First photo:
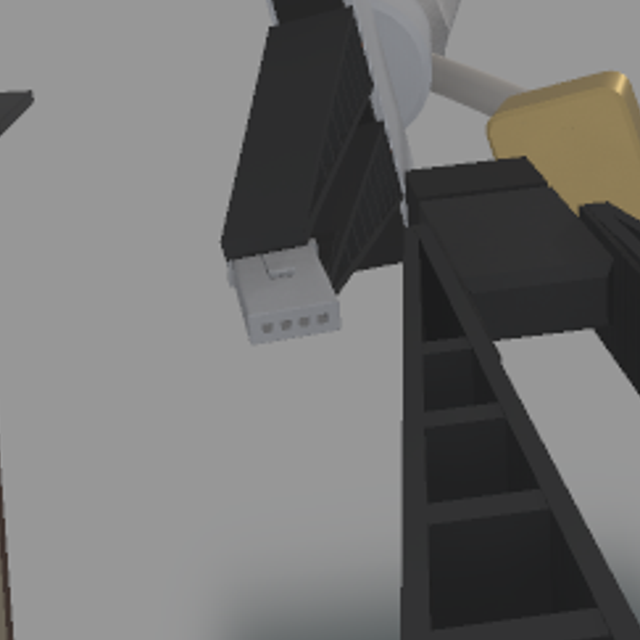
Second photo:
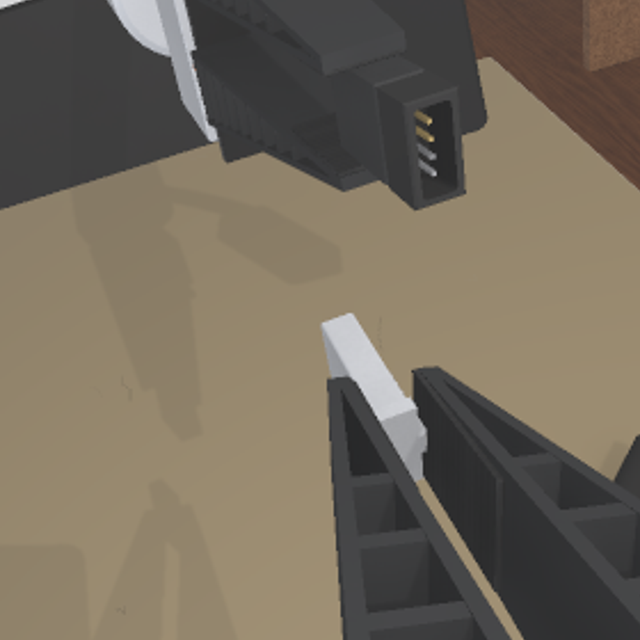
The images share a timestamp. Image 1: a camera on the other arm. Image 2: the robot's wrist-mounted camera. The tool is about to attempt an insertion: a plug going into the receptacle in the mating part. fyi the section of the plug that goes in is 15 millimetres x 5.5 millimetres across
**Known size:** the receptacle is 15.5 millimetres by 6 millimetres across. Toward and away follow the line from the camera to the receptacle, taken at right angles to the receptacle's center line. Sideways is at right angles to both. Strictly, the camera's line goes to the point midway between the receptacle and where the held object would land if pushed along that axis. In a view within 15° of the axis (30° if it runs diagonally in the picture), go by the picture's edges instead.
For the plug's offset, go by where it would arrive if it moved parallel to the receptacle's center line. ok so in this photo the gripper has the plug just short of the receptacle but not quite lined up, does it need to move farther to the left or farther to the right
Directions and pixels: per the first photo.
farther to the right
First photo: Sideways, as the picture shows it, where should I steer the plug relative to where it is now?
Further right
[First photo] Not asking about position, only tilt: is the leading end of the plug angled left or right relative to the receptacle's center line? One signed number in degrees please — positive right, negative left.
7
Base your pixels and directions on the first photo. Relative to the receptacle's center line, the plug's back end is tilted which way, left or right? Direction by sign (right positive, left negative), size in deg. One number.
-7
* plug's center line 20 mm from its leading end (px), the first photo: [273, 264]
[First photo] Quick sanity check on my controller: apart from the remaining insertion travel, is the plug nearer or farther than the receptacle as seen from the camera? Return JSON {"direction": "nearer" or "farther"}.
{"direction": "farther"}
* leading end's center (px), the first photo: [295, 323]
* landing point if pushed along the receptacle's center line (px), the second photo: [334, 337]
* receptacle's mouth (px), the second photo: [437, 151]
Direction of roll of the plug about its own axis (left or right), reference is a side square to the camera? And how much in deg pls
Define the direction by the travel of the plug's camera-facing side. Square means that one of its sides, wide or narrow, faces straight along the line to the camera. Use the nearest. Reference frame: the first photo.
right, 14 degrees
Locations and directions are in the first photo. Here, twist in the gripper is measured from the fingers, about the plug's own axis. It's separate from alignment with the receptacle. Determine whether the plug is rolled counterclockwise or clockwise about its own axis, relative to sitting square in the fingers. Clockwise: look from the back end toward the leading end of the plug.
counterclockwise
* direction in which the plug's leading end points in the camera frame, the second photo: [-0.24, -0.54, 0.80]
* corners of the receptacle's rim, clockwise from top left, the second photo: [413, 110], [451, 98], [458, 190], [423, 201]
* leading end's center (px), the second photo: [341, 348]
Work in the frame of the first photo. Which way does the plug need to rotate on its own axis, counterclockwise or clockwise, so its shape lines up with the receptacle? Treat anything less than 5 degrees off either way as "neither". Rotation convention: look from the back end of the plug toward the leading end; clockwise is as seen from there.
neither
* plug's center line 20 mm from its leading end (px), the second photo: [395, 443]
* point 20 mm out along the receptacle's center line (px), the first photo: [434, 140]
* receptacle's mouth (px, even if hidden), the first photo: [465, 189]
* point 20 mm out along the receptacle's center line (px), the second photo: [513, 204]
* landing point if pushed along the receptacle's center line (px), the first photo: [296, 335]
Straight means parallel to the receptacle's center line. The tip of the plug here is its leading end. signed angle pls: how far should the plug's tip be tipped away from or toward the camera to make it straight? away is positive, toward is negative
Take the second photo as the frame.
+6°
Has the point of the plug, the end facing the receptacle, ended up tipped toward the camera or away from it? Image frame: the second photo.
Toward the camera
